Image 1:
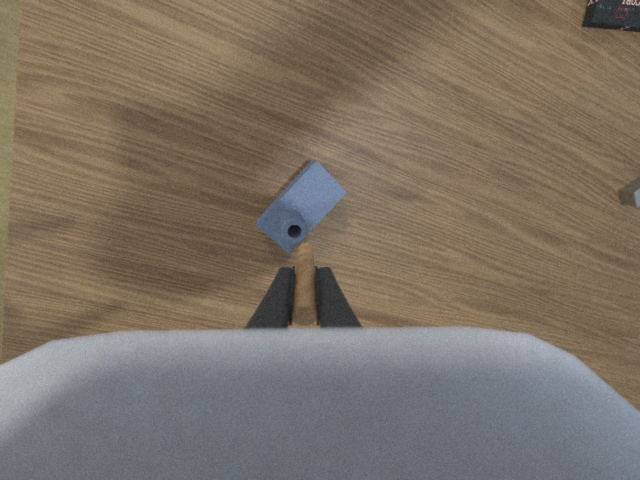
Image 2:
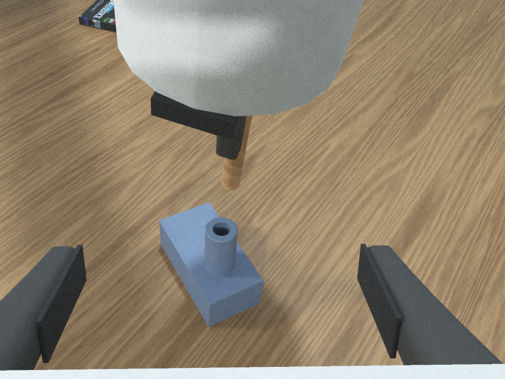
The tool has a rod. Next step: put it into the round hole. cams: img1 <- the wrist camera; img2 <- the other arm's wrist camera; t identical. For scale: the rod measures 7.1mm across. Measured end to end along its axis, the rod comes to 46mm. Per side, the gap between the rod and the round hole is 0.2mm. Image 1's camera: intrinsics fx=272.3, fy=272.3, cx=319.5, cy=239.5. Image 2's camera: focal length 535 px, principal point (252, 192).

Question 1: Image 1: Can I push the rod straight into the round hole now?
No. Tilt the rod's tail end 8° right and 3° towards the camera, pivoting on its tip. Move the rod 2.5 mm left and 2.5 mm towards the camera. Then slide it straight in.
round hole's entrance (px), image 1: (294, 231)
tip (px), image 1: (305, 250)
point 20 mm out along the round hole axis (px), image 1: (297, 243)
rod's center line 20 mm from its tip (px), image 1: (305, 272)
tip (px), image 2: (230, 183)
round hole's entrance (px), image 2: (221, 229)
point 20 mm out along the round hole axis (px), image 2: (223, 195)
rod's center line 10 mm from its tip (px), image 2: (233, 167)
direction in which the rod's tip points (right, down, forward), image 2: [-0.13, 0.58, 0.80]
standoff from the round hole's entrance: 24.7 mm
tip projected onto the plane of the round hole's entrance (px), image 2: (227, 224)
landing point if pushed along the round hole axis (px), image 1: (300, 234)
